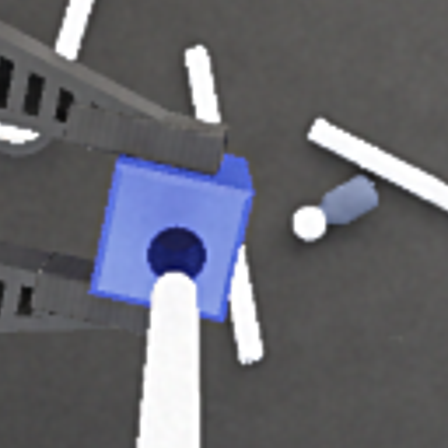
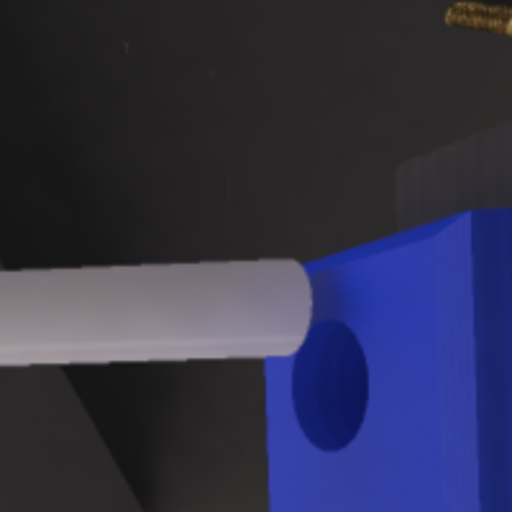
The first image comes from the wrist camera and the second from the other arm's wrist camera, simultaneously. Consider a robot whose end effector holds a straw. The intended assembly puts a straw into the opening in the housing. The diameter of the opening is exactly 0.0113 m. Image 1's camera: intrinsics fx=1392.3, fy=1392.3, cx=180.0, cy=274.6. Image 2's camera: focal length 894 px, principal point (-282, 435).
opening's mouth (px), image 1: (176, 255)
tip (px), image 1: (174, 294)
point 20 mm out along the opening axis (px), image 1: (175, 280)
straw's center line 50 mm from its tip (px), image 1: (171, 378)
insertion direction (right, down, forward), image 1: [0.01, -0.23, 0.97]
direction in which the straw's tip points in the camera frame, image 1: [0.01, -0.24, 0.97]
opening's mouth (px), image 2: (327, 385)
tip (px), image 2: (285, 307)
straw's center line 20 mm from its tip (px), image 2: (44, 317)
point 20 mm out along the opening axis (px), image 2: (81, 395)
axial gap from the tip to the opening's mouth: 2.6 mm
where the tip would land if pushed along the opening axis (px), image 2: (317, 306)
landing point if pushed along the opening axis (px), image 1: (174, 291)

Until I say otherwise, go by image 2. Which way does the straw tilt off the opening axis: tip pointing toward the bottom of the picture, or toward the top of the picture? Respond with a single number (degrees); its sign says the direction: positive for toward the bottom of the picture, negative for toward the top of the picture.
1

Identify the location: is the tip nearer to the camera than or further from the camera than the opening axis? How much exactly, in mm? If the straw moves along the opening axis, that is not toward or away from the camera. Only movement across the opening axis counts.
further, 1.5 mm

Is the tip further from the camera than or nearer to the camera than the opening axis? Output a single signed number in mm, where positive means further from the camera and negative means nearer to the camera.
1.5

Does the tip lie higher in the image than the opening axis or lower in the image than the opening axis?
higher

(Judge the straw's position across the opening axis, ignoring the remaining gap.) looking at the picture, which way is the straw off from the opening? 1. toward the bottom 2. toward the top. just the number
2
